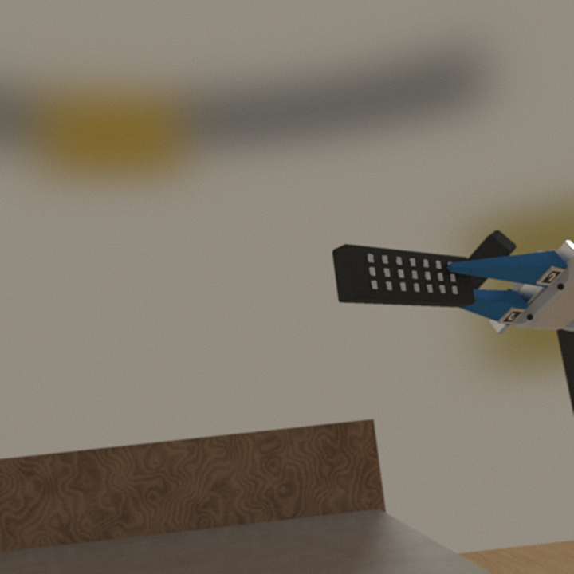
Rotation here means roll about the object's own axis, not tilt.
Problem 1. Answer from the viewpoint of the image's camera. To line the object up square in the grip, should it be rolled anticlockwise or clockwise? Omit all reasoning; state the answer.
Anticlockwise
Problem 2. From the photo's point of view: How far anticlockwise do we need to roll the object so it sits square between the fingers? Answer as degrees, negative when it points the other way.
30
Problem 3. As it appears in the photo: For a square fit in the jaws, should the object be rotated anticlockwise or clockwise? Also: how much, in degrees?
30° anticlockwise
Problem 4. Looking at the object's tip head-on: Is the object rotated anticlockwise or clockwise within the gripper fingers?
Clockwise
